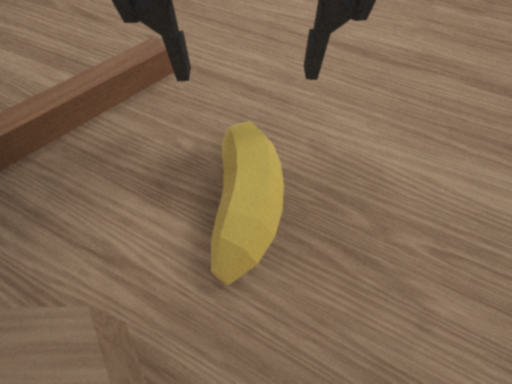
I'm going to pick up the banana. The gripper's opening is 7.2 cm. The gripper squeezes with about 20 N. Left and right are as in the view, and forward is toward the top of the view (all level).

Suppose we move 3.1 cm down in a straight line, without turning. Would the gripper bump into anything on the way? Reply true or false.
false
